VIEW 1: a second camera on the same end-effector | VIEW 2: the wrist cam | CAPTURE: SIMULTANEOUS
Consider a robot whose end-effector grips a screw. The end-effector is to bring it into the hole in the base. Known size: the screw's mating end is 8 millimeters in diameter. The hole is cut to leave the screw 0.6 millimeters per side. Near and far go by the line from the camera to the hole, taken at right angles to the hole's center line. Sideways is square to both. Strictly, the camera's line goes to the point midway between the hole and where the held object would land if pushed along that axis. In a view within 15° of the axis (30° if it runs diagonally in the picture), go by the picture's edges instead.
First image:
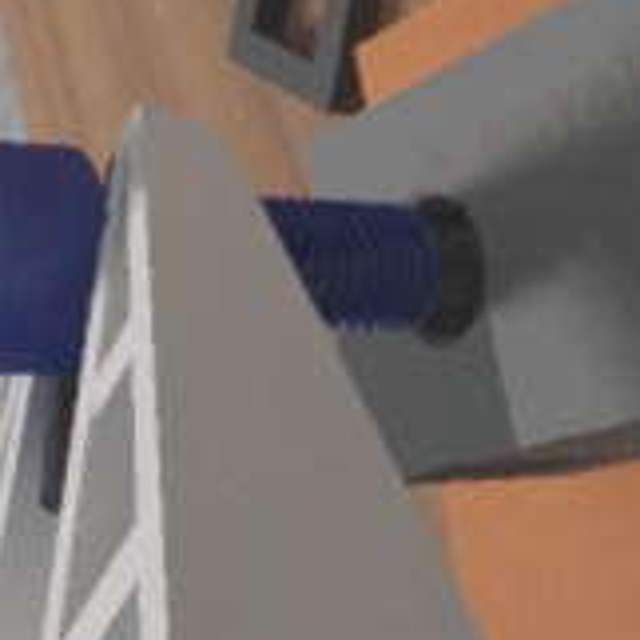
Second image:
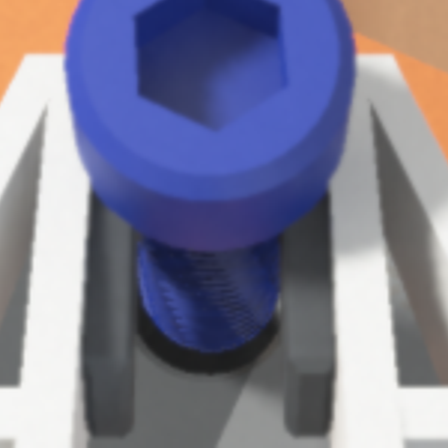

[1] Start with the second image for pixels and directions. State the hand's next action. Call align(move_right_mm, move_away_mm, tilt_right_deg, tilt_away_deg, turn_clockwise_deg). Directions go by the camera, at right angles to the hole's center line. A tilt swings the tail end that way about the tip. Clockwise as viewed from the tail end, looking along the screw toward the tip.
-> align(-0.2, 0.3, 0, 0, 0)

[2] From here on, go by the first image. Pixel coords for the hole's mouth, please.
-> (434, 265)

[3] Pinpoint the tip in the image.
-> (403, 265)

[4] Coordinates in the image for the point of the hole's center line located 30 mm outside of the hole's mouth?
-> (43, 253)

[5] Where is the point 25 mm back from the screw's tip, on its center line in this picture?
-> (75, 257)

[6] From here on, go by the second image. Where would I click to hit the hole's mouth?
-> (207, 292)

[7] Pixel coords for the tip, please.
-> (211, 282)

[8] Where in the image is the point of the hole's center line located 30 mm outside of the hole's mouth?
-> (207, 99)

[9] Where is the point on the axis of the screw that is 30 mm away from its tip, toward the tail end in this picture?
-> (210, 80)

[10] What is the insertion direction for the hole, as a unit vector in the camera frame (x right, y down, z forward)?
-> [0.00, 0.53, 0.85]

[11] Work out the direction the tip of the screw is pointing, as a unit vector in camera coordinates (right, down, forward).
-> [0.00, 0.53, 0.85]

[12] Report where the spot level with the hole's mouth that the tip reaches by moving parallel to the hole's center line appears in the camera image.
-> (211, 298)

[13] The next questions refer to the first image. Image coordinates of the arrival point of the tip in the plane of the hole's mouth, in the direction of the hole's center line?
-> (437, 267)
